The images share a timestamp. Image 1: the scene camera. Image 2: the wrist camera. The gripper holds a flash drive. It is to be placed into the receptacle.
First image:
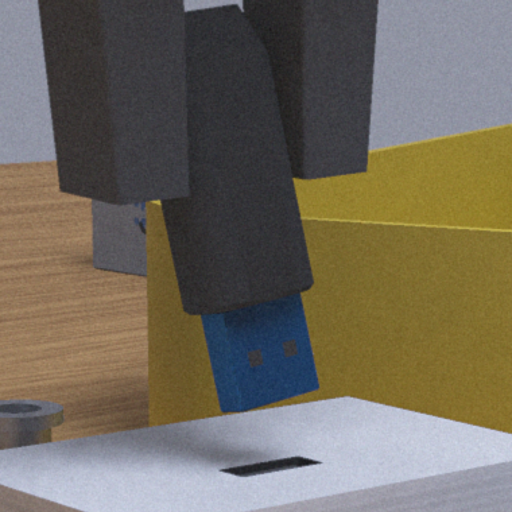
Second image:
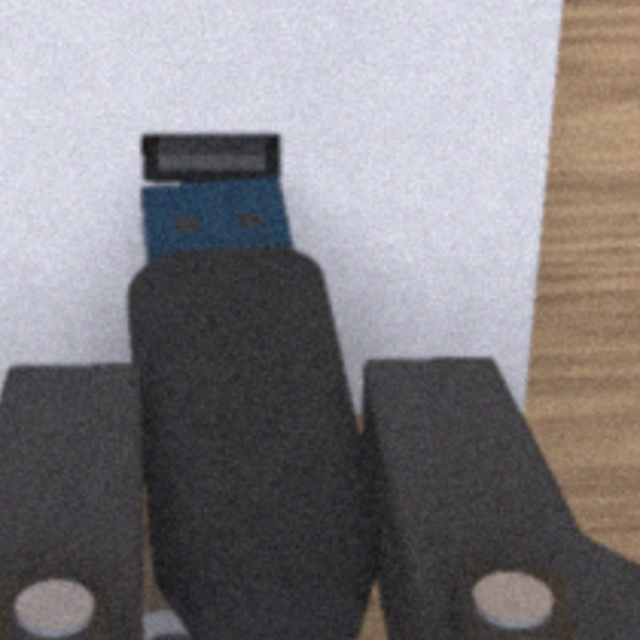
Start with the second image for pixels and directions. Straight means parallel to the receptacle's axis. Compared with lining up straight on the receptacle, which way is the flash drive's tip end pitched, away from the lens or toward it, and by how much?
Toward the lens, 10°
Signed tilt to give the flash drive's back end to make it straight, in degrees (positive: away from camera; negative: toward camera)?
-10°
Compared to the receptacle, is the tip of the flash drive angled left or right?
Left.
